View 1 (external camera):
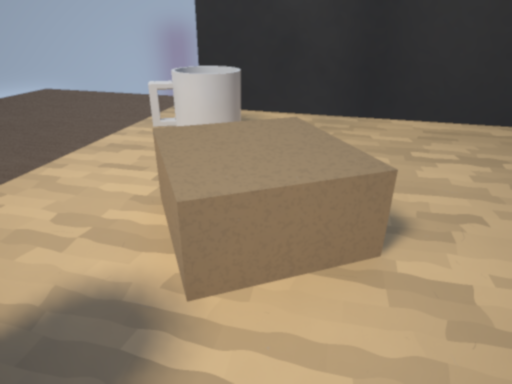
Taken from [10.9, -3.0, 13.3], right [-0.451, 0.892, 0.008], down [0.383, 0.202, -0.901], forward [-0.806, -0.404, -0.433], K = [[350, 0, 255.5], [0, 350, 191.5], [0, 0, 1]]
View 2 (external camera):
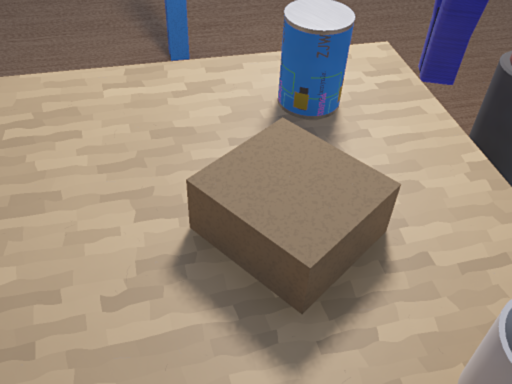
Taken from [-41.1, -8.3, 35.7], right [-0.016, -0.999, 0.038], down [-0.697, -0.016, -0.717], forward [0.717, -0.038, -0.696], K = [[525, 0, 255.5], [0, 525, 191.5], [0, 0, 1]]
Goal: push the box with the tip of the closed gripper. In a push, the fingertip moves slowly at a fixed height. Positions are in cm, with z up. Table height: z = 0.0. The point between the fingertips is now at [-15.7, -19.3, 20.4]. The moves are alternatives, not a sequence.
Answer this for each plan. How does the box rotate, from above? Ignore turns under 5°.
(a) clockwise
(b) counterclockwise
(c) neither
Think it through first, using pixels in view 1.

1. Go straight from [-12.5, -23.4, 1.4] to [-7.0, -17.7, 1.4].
Center of mass: [255, 186]
Path: [171, 166] to [186, 204]
Looking along the push, its line passes 4.7 cm right of the center of mass.
Pushing on the right turns it counterclockwise.
Answer: b

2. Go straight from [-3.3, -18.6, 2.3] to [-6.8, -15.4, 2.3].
Center of mass: [255, 186]
Path: [137, 212] to [210, 201]
The line of the push goes through the center of mass.
That leaves almost no lever to turn it.
Answer: c

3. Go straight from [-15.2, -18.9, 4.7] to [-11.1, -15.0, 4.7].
Center of mass: [255, 186]
Path: [228, 130] to [244, 150]
Looking along the push, its line passes 0.1 cm right of the center of mass.
That leaves almost no lever to turn it.
Answer: c

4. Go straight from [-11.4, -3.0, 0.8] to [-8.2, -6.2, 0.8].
Center of mass: [255, 186]
Path: [405, 233] to [345, 244]
Looking along the push, its line passes 5.5 cm left of the center of mass.
Pushing on the left turns it clockwise.
Answer: a

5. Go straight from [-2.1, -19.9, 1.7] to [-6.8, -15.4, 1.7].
Center of mass: [255, 186]
Path: [109, 225] to [210, 209]
The line of the push goes through the center of mass.
That leaves almost no lever to turn it.
Answer: c
